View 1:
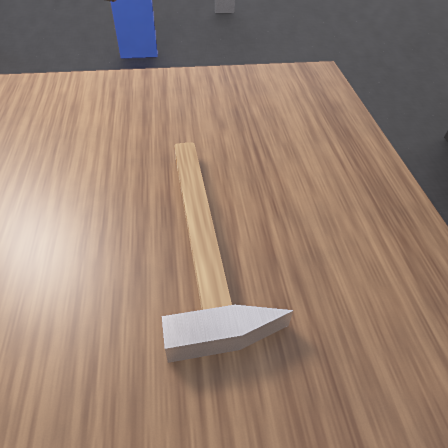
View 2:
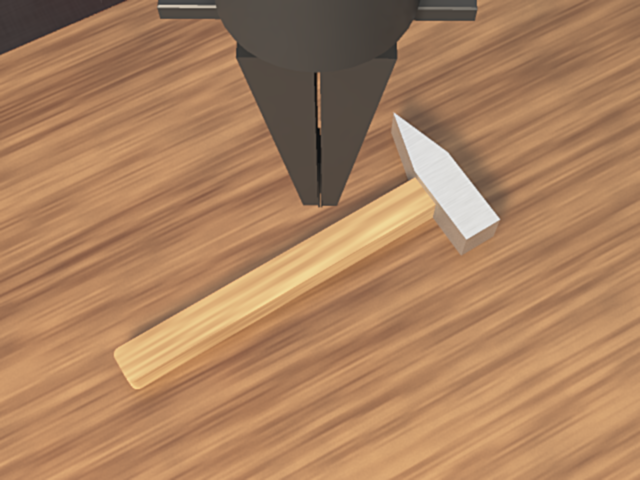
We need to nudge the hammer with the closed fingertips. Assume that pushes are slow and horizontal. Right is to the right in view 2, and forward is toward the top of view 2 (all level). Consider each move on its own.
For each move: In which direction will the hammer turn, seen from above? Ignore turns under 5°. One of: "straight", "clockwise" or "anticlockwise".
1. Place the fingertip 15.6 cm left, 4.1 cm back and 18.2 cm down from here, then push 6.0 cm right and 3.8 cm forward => straight
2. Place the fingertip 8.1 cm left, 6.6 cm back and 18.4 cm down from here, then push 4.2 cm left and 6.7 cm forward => clockwise
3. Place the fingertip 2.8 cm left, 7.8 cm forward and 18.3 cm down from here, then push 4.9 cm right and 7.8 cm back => anticlockwise
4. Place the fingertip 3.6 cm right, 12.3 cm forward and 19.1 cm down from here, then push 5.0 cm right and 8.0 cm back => anticlockwise
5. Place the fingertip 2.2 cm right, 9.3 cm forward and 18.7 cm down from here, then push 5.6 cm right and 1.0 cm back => anticlockwise
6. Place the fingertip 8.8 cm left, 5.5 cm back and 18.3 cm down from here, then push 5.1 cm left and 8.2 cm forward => clockwise
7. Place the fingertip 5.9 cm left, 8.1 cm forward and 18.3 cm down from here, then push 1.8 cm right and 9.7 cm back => anticlockwise
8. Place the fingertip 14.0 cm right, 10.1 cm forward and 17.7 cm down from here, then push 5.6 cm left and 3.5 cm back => clockwise
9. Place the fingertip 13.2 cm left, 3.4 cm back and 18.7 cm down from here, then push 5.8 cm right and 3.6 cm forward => straight
